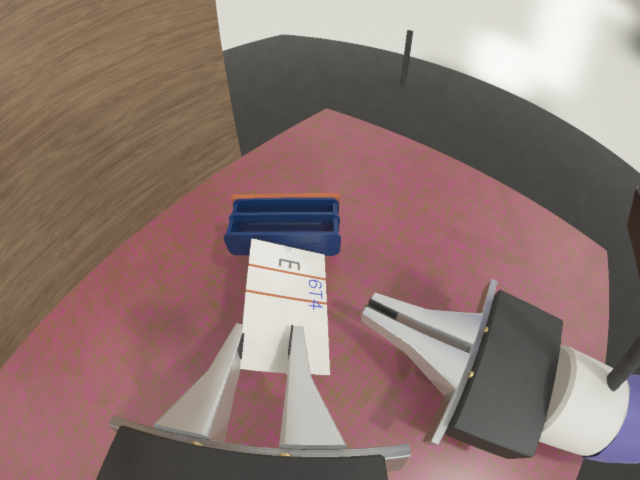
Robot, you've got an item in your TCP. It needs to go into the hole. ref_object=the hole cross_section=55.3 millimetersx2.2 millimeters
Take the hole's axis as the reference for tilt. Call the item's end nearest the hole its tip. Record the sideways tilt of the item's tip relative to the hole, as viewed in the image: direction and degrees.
Left, 2.4°

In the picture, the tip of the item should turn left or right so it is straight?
right

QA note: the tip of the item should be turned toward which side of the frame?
Right

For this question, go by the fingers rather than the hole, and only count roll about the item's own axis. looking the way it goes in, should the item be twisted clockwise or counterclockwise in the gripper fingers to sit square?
counterclockwise

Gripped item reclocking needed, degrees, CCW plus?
+24.8°

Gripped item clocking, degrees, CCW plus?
-24.8°

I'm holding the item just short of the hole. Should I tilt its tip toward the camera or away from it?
Away from the camera.

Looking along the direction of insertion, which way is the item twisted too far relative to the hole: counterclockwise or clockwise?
clockwise

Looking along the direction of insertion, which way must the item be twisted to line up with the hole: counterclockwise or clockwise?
counterclockwise

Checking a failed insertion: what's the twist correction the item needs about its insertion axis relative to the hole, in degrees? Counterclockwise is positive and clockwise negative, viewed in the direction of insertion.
24.7°

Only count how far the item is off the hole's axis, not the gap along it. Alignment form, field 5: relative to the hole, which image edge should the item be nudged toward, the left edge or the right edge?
Left edge
